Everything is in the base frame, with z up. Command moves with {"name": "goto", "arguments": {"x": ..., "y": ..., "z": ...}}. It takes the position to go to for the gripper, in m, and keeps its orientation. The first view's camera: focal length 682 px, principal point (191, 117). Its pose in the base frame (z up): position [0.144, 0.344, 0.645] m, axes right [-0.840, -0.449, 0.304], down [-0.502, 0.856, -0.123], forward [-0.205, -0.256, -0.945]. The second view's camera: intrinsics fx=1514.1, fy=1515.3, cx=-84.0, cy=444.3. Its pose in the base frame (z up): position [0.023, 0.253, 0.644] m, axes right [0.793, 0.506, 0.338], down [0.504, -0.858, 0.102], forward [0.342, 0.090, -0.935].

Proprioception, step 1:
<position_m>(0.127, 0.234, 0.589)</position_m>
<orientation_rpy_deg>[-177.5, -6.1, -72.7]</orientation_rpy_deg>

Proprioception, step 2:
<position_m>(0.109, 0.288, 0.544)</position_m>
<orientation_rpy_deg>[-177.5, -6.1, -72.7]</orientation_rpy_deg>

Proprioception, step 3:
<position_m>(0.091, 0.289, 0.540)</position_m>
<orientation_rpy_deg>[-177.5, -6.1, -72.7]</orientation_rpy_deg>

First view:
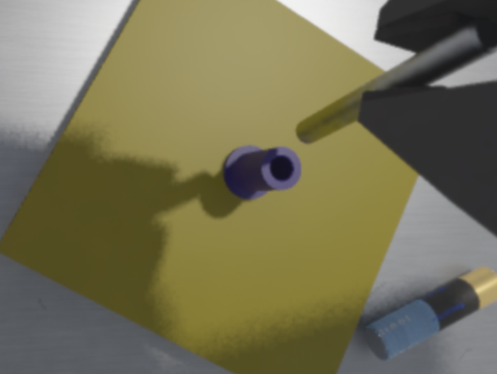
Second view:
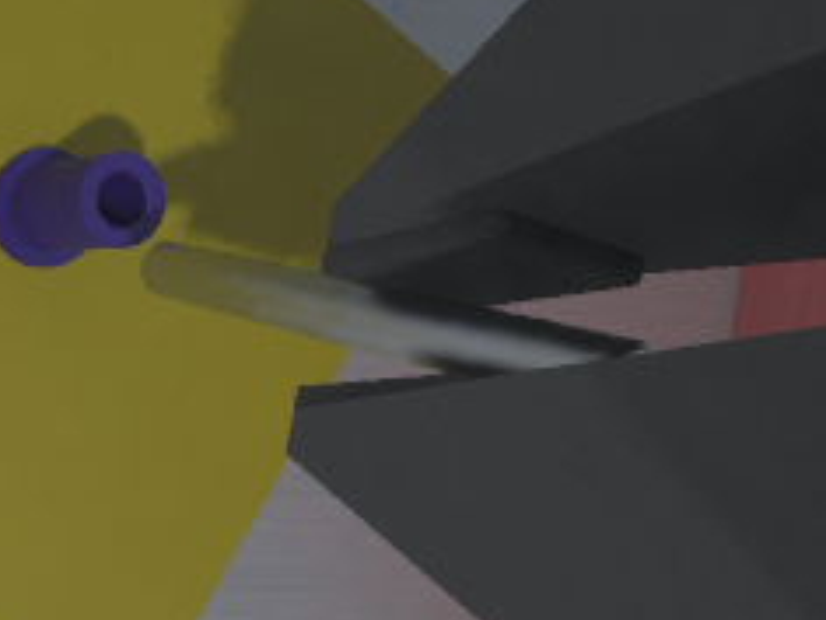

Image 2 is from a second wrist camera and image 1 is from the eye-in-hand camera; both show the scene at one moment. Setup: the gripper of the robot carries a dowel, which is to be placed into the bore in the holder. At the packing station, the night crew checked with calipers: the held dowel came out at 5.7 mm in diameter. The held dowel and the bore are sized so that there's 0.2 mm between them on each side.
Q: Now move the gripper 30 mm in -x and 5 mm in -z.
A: {"name": "goto", "arguments": {"x": 0.061, "y": 0.289, "z": 0.535}}

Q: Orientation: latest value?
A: [-177.5, -6.1, -72.7]

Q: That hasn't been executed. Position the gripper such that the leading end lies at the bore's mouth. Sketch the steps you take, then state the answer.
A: Now at (0.091, 0.289, 0.540)
Move by (-0.003, 0.007, -0.011)
x: 0.091 - 0.003 = 0.088
y: 0.289 + 0.007 = 0.296
z: 0.540 - 0.011 = 0.529
Answer: {"name": "goto", "arguments": {"x": 0.088, "y": 0.296, "z": 0.529}}
